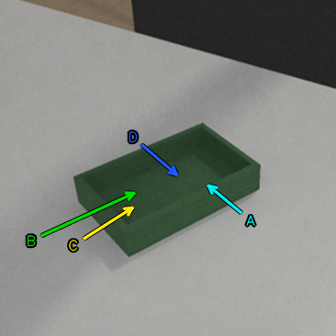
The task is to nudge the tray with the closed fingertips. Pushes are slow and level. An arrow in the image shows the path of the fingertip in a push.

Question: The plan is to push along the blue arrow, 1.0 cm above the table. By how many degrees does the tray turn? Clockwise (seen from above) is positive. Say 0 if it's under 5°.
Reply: 15
